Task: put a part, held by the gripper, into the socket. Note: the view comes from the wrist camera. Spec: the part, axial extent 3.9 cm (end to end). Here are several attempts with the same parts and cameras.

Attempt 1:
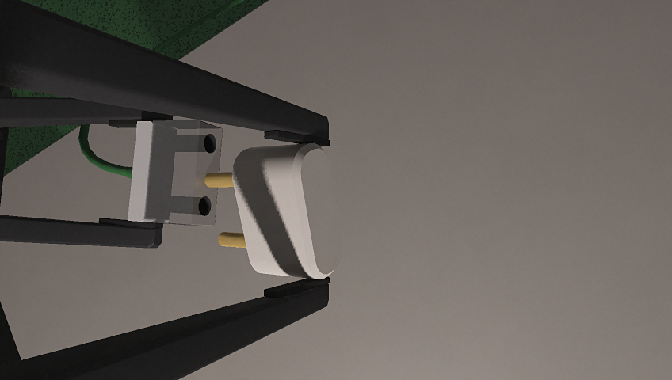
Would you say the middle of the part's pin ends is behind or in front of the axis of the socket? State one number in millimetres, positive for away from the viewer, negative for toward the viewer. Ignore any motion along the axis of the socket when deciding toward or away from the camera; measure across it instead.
3.0

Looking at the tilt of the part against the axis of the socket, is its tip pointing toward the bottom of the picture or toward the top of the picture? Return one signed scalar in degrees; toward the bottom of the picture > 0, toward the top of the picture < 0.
2

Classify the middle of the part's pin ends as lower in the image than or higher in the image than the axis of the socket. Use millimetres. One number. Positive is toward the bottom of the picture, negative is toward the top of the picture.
10.6

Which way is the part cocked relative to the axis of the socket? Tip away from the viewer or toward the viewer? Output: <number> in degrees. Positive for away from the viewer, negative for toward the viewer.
9
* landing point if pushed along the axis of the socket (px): [212, 209]
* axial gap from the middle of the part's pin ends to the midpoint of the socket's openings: 1.2 mm

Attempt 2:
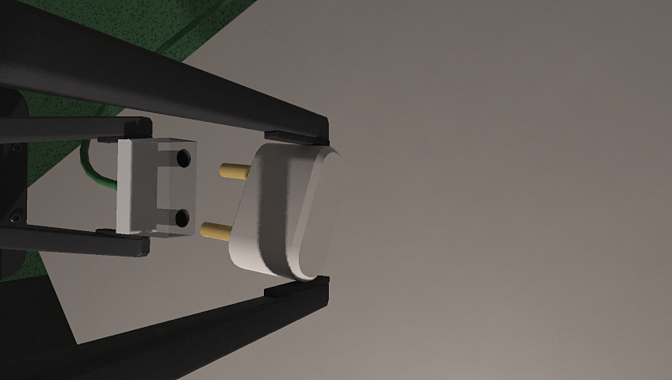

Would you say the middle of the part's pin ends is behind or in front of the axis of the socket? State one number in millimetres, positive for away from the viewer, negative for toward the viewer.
-0.2

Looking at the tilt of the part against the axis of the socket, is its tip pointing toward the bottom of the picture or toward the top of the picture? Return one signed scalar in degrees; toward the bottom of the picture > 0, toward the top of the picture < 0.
-4

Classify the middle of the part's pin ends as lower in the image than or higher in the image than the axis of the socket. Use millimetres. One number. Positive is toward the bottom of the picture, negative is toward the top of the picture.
2.9

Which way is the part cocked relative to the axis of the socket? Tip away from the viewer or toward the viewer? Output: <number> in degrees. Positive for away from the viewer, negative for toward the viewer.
1
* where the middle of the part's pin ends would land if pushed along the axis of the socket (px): [182, 197]
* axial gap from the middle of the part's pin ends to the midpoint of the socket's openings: 13.1 mm

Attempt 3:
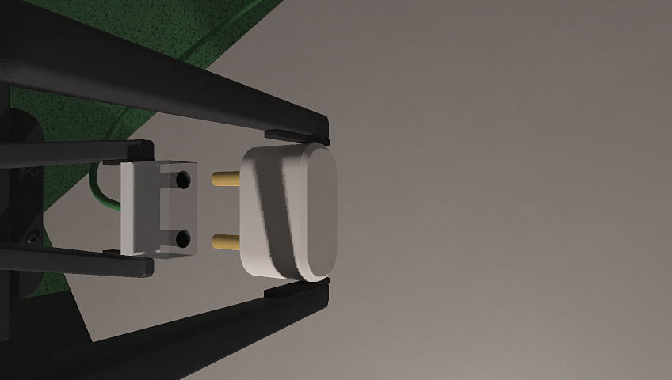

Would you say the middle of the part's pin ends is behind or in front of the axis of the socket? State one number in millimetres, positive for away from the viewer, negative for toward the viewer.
0.0

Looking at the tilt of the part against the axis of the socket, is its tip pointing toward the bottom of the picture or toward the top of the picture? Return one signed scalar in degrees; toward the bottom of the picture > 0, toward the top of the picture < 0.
0

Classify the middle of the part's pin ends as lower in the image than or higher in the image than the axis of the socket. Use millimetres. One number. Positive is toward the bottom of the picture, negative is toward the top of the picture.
0.0

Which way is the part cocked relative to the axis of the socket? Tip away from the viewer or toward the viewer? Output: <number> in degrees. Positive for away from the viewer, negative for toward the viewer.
0
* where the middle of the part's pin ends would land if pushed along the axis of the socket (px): [183, 209]
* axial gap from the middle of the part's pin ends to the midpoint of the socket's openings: 14.2 mm

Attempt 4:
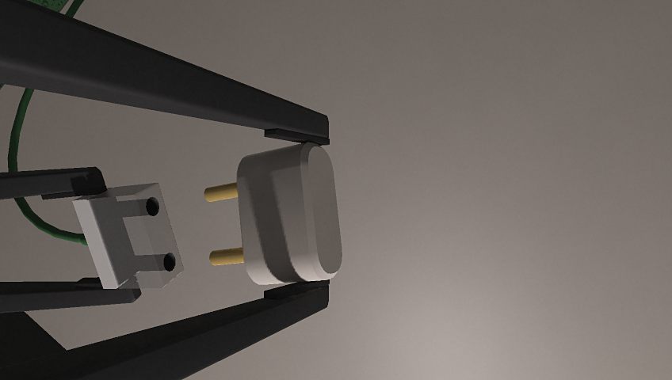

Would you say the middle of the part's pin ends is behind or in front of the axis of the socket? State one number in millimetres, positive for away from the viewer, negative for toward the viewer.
-1.4

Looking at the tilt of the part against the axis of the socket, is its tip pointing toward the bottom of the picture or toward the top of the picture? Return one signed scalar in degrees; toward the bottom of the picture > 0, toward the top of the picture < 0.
4

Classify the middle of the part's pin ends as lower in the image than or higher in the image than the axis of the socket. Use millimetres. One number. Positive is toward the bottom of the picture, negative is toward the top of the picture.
-1.6

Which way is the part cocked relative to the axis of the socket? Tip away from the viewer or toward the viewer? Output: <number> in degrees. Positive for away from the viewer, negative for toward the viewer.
7
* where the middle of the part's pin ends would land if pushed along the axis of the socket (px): [158, 229]
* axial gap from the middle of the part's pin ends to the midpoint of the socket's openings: 18.9 mm

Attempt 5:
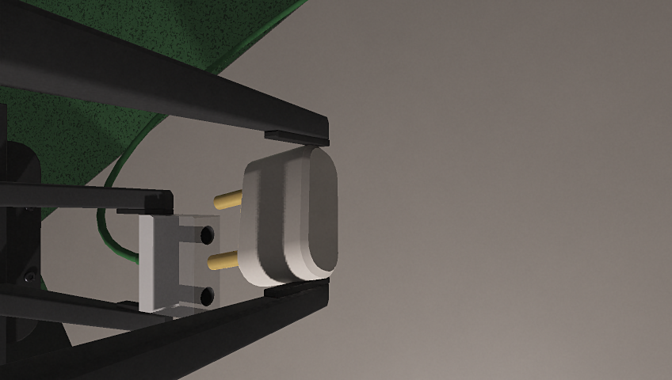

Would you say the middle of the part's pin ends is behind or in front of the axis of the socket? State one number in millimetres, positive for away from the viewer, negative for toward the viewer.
-3.3

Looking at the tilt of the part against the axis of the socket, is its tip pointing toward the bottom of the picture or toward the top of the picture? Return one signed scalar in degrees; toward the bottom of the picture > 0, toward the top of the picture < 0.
11

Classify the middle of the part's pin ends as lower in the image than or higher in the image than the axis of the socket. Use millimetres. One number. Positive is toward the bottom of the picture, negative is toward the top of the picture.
-10.3

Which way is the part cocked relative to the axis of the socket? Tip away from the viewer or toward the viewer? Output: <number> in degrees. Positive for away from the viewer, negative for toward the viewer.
2
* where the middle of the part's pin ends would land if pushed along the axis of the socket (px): [203, 231]
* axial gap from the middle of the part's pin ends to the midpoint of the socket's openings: 4.4 mm

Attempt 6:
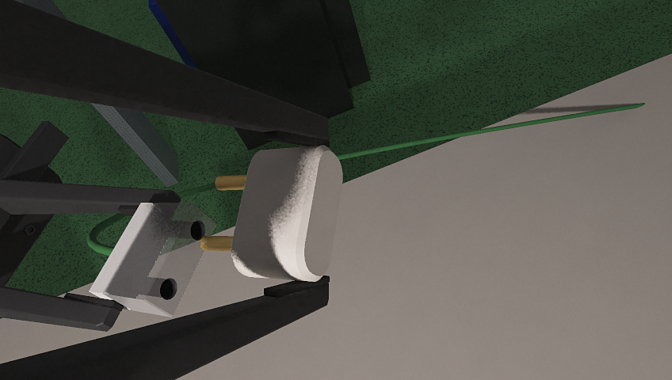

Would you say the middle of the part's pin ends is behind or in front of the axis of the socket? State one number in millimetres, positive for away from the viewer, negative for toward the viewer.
7.4

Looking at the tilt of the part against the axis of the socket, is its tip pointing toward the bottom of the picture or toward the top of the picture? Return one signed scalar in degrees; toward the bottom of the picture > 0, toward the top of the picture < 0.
1

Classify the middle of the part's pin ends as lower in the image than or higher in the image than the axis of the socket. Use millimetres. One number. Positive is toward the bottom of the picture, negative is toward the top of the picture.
-13.9

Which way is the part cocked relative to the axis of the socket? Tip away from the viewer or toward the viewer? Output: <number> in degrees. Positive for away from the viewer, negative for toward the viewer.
-2
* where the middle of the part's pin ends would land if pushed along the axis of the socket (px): [206, 212]
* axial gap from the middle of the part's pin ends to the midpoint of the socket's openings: 2.1 mm

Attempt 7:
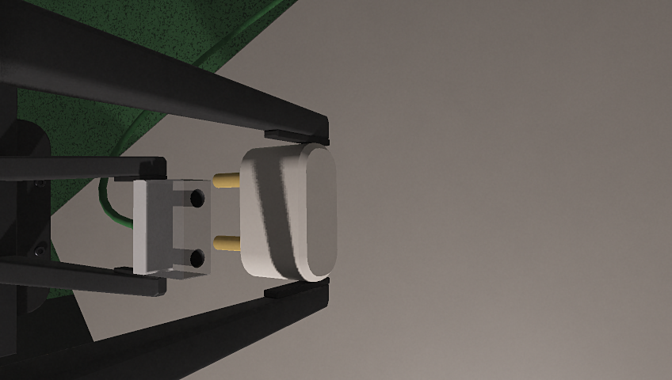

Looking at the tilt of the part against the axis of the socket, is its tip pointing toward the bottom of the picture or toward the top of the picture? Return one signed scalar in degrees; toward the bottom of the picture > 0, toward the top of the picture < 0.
1

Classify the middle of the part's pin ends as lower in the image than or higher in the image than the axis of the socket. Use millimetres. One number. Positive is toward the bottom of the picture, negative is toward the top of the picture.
-5.5

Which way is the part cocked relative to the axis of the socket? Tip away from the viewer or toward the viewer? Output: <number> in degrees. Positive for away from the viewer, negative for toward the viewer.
1
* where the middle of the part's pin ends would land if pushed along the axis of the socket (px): [197, 211]
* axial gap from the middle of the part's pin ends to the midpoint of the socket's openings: 8.3 mm
